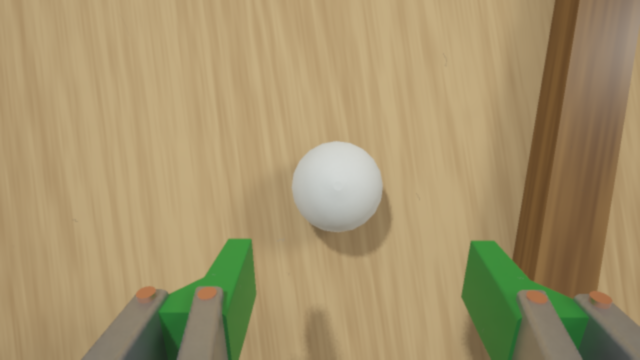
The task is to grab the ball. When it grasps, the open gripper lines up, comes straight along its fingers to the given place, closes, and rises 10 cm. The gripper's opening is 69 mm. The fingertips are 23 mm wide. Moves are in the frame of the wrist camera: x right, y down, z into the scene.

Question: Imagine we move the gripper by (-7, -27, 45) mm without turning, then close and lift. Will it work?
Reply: Yes
